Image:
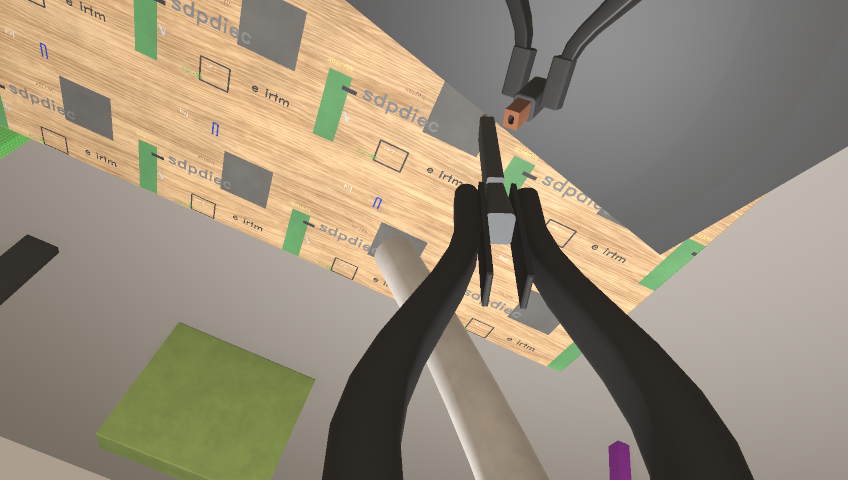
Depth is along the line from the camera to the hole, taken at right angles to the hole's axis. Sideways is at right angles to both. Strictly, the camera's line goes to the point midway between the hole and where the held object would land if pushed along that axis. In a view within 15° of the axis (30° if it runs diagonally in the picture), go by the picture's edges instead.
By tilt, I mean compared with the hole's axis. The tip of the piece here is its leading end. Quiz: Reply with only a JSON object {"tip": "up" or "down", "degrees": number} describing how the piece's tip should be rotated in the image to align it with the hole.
{"tip": "down", "degrees": 22}

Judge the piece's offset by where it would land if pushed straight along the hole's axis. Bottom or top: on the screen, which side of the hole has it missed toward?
top

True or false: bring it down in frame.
True

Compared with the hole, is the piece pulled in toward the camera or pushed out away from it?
Pushed out

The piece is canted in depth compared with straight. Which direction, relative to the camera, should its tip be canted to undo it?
Toward the camera

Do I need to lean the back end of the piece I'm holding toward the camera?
No.
